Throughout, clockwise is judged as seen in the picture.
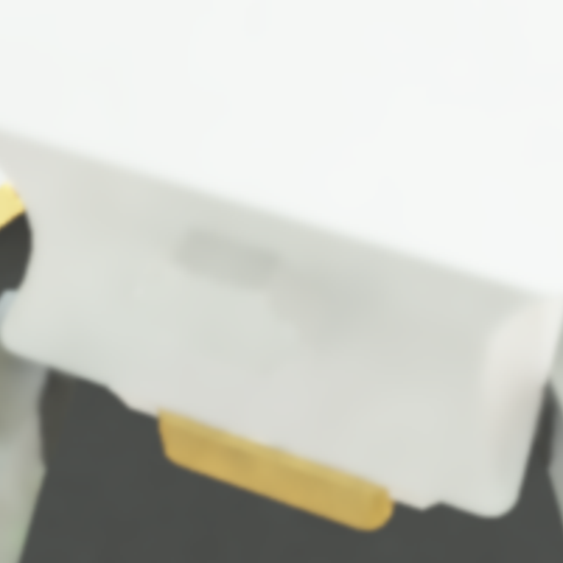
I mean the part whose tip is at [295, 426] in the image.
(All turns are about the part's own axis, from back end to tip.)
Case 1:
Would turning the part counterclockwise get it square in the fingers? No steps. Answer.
yes
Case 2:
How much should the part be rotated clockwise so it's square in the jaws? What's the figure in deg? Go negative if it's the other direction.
-20
